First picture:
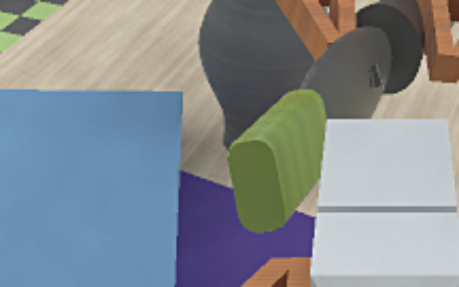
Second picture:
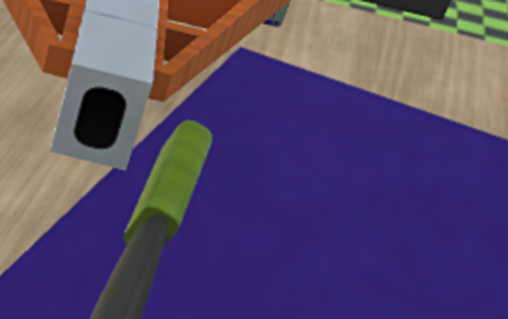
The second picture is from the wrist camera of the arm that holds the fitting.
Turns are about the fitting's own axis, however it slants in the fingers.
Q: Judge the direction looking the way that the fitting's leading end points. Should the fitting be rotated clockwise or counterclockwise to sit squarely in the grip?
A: counterclockwise
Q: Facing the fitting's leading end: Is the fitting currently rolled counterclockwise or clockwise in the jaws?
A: counterclockwise
